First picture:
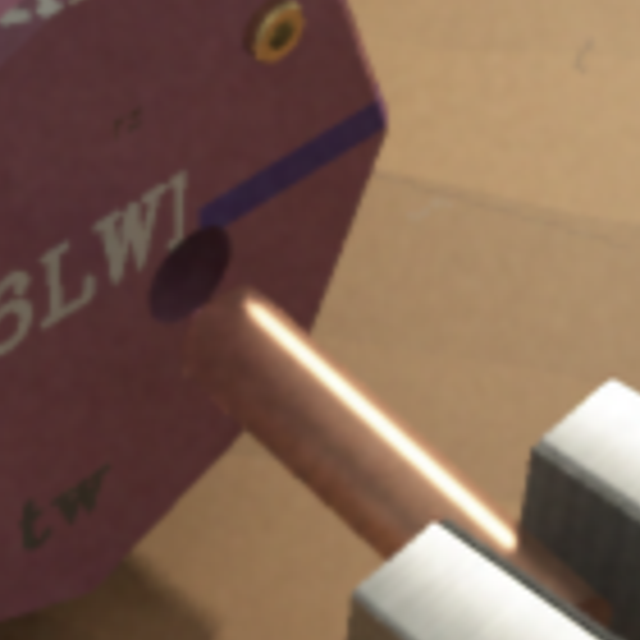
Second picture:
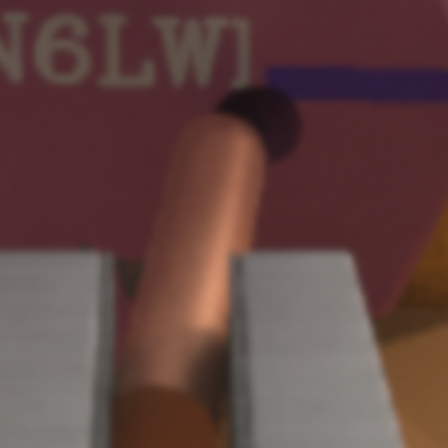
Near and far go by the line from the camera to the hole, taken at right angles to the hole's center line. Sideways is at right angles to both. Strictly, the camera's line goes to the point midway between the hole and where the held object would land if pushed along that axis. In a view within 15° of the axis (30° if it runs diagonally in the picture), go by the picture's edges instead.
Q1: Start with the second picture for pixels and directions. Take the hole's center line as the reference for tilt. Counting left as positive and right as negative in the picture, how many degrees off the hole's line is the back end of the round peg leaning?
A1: 5.4°

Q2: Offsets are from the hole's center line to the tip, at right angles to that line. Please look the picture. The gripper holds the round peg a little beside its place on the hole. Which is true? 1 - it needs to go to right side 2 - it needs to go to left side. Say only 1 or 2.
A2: 1

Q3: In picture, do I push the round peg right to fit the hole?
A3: Yes

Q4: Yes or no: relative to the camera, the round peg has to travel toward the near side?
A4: No

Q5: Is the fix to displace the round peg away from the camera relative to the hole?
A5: Yes

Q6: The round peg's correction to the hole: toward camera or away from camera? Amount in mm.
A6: Away from camera, 1 mm.
